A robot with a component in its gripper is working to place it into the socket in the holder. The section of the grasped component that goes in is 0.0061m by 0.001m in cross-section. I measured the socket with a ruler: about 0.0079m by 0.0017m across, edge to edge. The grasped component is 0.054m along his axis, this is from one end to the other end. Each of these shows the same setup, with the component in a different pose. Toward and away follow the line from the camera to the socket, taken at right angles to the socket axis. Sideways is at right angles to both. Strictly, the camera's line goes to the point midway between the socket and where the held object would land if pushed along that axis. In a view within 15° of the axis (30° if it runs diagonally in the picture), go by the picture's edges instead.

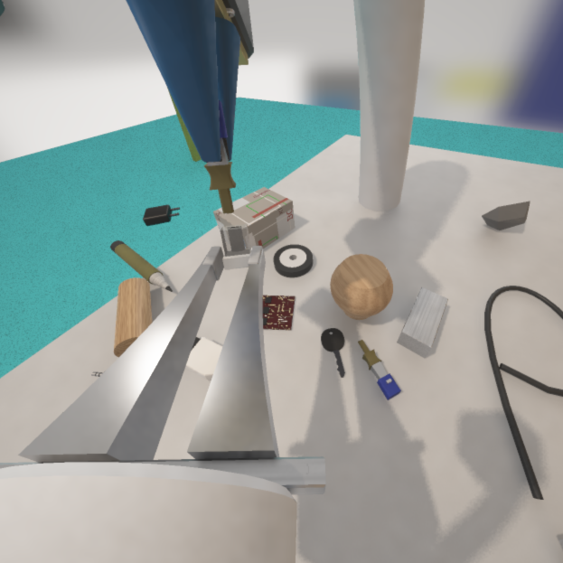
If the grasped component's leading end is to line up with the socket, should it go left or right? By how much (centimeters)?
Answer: right, 0.2 cm

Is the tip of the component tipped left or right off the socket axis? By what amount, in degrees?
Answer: right, 1°

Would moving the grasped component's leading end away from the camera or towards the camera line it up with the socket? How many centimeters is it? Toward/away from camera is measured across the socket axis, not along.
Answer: 0.0 cm
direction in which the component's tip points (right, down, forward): [0.04, 0.89, 0.45]

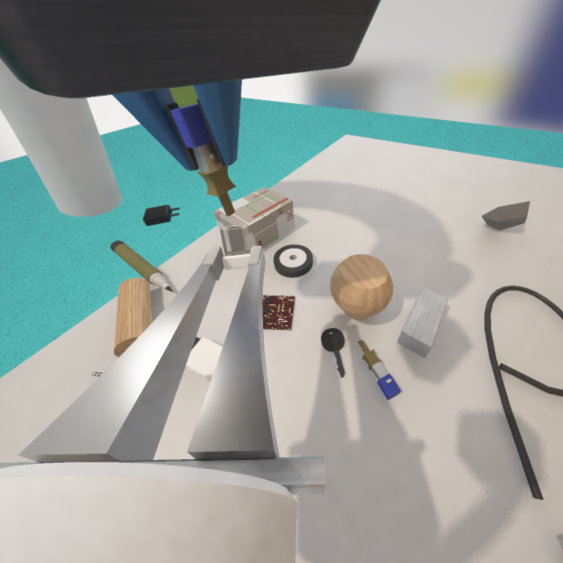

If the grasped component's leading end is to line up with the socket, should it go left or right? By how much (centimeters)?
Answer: 0.0 cm

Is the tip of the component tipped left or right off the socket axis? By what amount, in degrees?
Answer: right, 11°

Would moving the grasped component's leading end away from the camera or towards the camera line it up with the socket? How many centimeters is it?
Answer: 0.0 cm
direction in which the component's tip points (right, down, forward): [0.16, 0.79, 0.59]

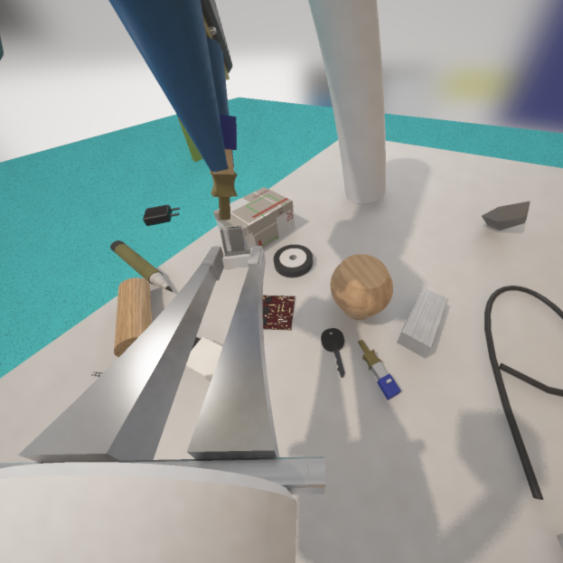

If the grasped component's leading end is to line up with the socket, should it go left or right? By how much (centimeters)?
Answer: right, 0.4 cm

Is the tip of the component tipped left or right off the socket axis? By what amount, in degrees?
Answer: left, 8°

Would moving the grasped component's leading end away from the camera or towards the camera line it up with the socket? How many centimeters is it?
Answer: towards, 0.4 cm
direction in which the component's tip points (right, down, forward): [-0.11, 0.90, 0.41]

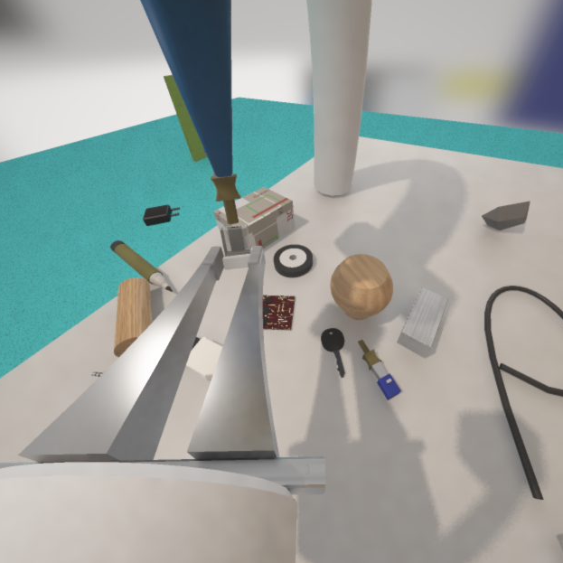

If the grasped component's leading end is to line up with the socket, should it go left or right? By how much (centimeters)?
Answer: 0.0 cm

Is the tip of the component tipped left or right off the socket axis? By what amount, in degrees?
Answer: right, 1°

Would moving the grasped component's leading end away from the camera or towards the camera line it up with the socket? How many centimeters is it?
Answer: 0.0 cm
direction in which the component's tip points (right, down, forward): [0.05, 0.91, 0.42]

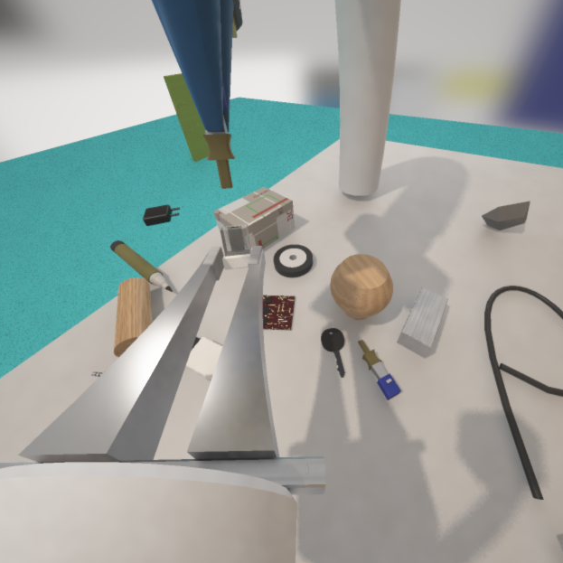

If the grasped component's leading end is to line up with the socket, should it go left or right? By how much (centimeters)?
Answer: 0.0 cm

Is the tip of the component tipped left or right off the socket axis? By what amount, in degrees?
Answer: 0°

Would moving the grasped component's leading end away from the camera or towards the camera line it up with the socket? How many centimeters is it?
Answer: 0.0 cm
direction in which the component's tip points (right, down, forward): [0.05, 0.93, 0.36]

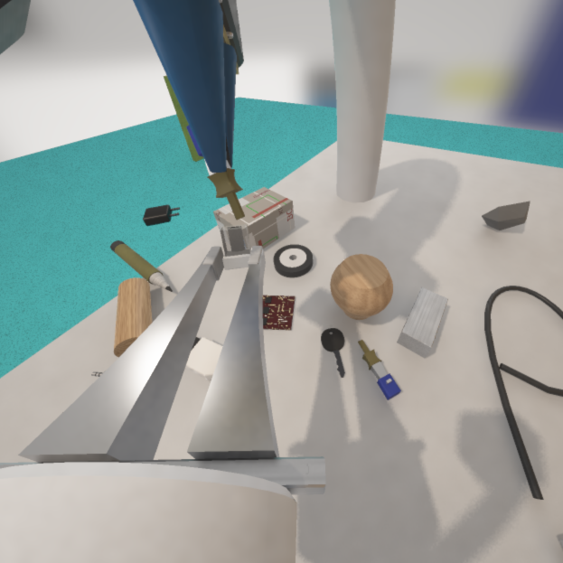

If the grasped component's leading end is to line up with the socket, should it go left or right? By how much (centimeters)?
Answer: left, 0.4 cm

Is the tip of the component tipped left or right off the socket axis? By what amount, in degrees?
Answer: right, 13°

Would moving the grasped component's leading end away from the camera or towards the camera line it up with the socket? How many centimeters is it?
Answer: away, 0.2 cm
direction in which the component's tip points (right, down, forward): [0.36, 0.92, 0.13]

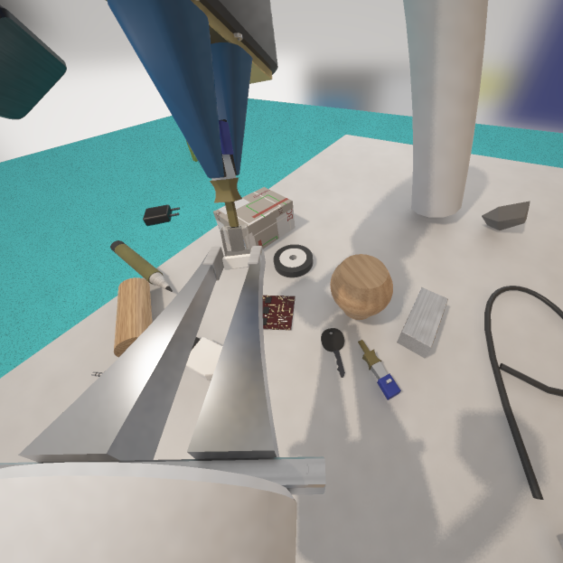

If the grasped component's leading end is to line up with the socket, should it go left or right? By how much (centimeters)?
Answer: 0.0 cm

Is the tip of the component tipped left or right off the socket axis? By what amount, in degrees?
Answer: right, 1°

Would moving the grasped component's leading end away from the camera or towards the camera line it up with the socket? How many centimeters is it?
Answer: 0.0 cm
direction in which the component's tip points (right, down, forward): [0.10, 0.95, 0.30]

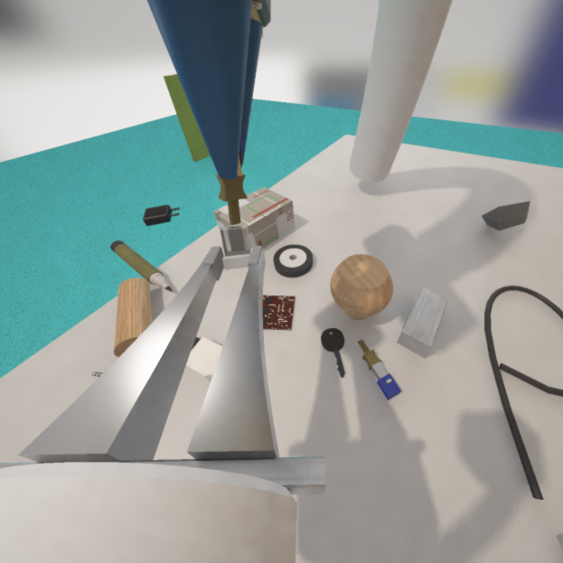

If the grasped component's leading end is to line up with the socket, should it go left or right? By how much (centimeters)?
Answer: left, 0.1 cm

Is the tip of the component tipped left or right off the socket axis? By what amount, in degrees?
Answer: left, 3°

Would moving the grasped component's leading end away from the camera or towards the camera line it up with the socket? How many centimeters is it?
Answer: away, 0.5 cm
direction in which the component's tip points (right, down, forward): [-0.03, 0.90, 0.43]
